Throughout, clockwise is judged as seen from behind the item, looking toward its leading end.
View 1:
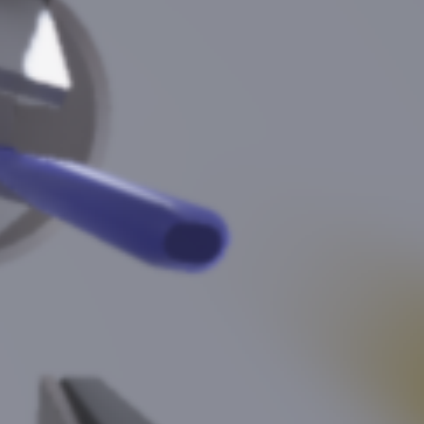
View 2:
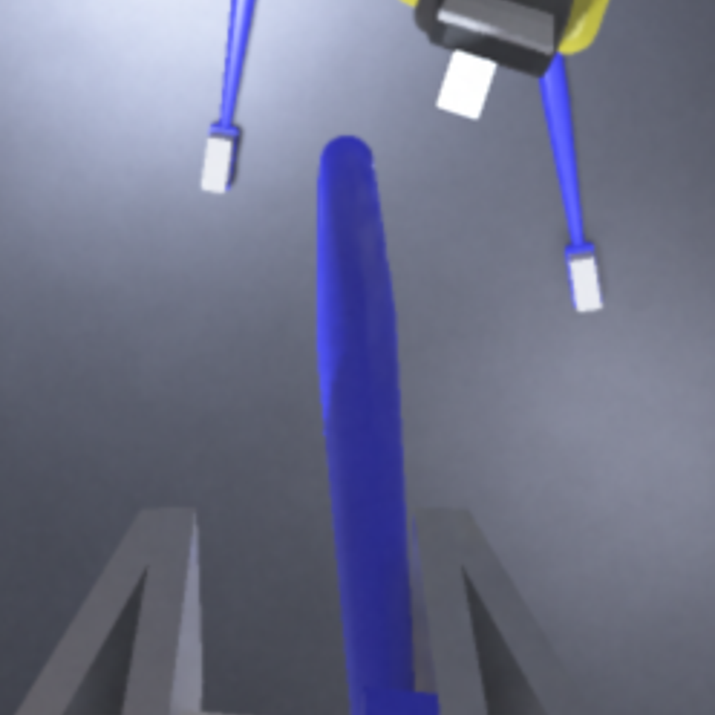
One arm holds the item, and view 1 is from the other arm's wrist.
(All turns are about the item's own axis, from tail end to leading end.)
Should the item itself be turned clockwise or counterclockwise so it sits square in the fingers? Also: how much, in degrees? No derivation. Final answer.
counterclockwise, 6°
